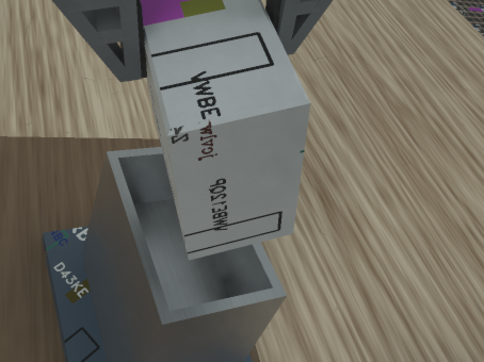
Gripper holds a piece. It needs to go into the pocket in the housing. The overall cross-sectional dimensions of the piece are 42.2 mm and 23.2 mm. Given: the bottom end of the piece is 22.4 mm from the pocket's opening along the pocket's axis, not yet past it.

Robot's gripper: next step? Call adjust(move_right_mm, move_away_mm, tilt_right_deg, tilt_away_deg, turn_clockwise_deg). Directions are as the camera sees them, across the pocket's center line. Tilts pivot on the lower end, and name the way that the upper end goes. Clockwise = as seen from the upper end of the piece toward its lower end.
adjust(-1.2, 1.6, 14, 16, -6)
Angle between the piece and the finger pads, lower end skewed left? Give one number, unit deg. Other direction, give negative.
-5
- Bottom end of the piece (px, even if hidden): (216, 167)
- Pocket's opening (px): (190, 218)
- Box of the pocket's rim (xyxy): [117, 149, 273, 310]
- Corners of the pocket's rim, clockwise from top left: (117, 157), (206, 149), (273, 287), (169, 310)
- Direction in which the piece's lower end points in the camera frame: [0.06, 0.66, 0.75]
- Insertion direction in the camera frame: [-0.26, 0.76, 0.60]
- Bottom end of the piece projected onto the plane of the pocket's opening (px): (192, 224)
